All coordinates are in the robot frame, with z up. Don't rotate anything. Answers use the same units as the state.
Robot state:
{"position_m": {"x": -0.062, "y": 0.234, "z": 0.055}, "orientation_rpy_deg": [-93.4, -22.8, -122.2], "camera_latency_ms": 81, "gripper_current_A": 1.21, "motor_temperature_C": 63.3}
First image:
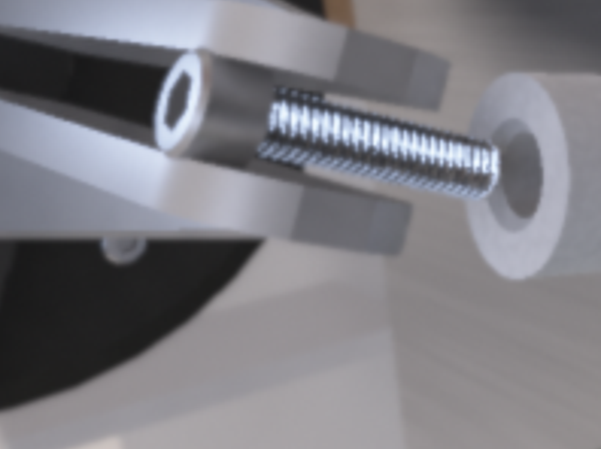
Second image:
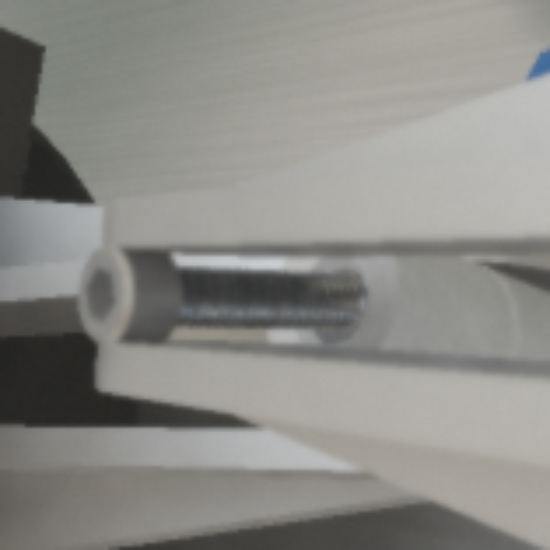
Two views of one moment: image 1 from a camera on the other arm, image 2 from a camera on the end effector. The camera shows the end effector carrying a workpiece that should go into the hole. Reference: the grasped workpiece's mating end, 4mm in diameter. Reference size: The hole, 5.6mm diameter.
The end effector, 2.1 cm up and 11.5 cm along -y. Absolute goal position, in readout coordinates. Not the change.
{"x": -0.062, "y": 0.119, "z": 0.076}
